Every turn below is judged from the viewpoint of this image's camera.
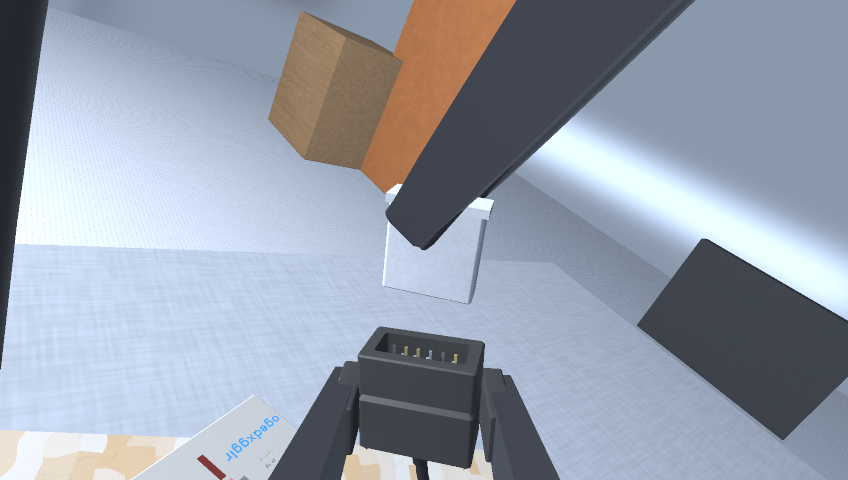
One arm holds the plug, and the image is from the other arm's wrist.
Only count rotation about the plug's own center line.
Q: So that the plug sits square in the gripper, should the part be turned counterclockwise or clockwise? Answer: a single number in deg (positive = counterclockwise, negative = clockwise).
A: -11
